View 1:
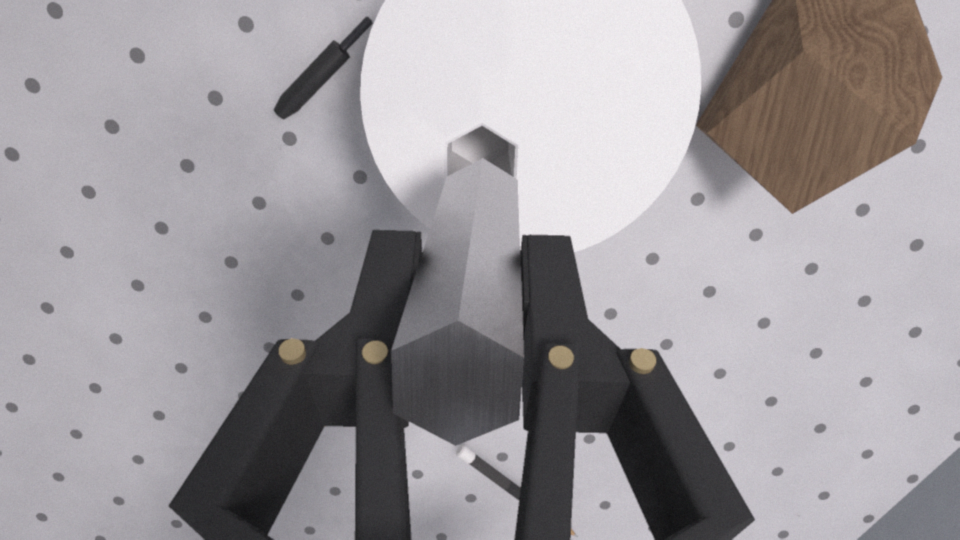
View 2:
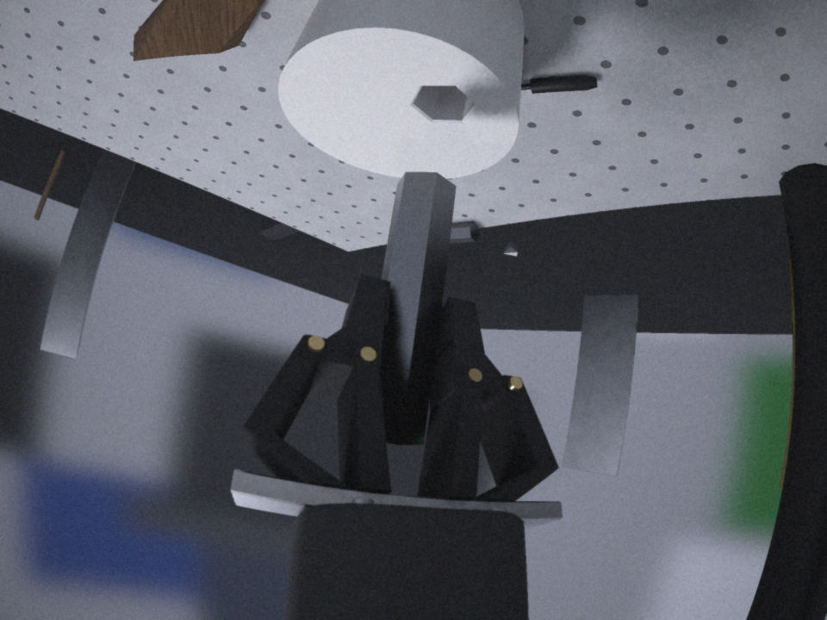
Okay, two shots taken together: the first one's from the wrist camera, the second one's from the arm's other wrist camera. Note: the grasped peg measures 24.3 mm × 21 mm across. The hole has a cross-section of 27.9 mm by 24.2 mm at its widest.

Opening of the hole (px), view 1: (480,165)
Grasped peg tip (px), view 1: (481,197)
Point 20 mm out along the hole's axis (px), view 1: (480,181)
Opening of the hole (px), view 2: (443,105)
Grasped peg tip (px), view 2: (426,185)
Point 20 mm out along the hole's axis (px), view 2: (436,140)
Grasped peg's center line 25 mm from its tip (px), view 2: (417,242)
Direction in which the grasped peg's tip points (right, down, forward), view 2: [0.13, -0.98, 0.17]
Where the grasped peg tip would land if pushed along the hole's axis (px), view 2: (441,106)
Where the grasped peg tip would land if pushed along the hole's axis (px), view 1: (481,161)
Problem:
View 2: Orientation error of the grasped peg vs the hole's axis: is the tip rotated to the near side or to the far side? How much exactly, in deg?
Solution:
Near side, 1°
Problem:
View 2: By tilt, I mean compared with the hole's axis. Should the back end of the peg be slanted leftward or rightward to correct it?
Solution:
It should be slanted leftward.
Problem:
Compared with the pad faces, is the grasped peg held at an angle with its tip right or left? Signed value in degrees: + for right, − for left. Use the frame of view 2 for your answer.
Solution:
-3
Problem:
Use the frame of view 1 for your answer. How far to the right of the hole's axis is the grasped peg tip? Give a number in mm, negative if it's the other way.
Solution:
0
